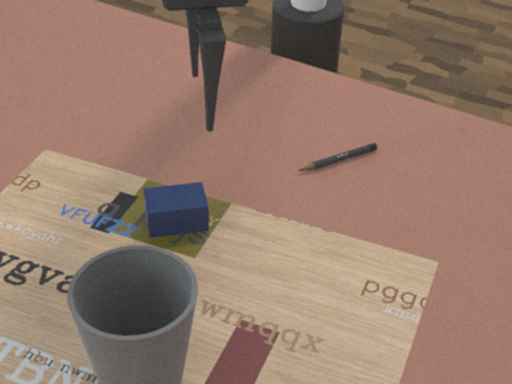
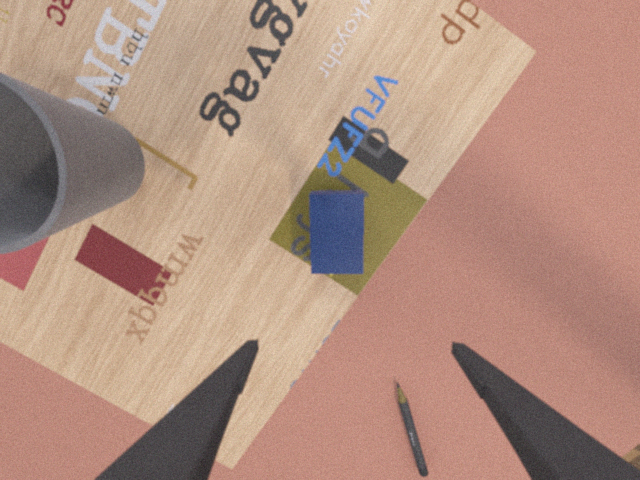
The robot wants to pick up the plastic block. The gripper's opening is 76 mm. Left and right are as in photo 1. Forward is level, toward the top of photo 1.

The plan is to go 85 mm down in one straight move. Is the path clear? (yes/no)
yes
